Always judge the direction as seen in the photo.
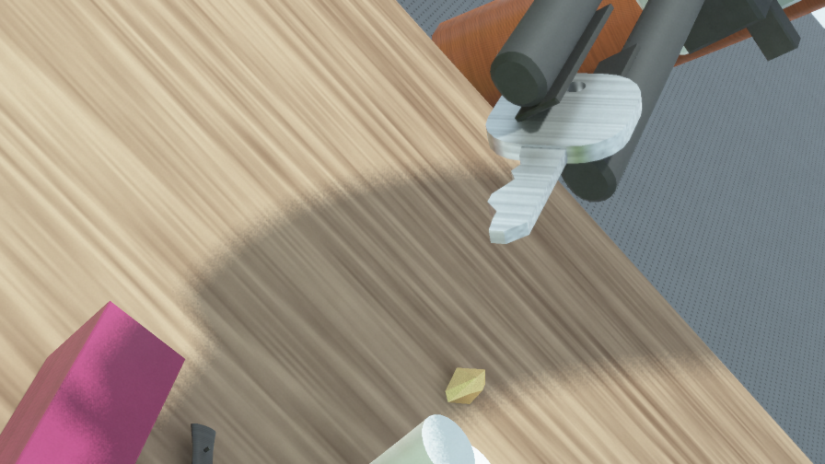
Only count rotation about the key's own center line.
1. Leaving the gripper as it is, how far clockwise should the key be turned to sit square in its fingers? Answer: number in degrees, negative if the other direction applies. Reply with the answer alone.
-29
